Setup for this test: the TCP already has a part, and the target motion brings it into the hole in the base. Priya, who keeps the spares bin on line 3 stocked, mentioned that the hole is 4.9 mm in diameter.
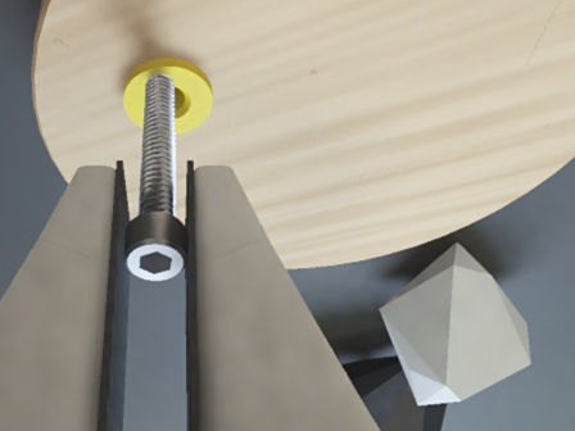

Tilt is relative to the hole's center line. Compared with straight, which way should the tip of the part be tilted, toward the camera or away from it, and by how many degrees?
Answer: Toward the camera, 10°

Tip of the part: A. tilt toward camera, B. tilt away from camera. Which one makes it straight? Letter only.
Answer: A

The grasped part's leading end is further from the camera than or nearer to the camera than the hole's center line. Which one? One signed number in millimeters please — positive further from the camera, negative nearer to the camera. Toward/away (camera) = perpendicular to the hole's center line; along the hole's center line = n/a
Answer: -4.4

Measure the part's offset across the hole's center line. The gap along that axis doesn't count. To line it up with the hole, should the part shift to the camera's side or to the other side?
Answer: the other side
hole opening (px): [168, 103]
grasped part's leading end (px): [159, 85]
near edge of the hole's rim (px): [168, 89]
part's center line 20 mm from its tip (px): [157, 187]
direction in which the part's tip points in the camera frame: [0.00, -0.78, 0.63]
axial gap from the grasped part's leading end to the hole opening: 1.4 mm
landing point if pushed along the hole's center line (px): [160, 78]
